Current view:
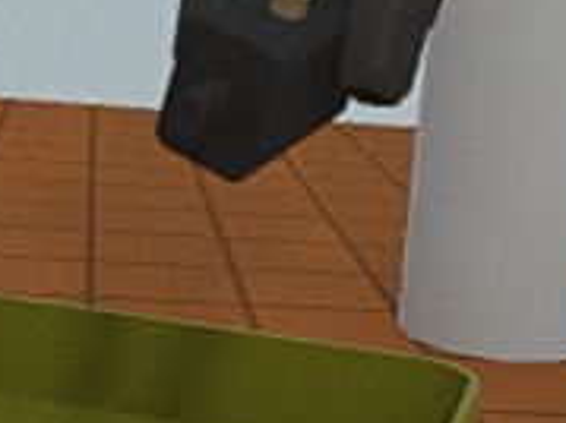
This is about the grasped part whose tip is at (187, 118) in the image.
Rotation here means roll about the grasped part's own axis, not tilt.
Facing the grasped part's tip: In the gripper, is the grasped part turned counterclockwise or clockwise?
Clockwise
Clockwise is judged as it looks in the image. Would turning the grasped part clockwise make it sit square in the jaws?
No
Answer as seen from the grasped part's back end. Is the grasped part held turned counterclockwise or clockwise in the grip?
Counterclockwise
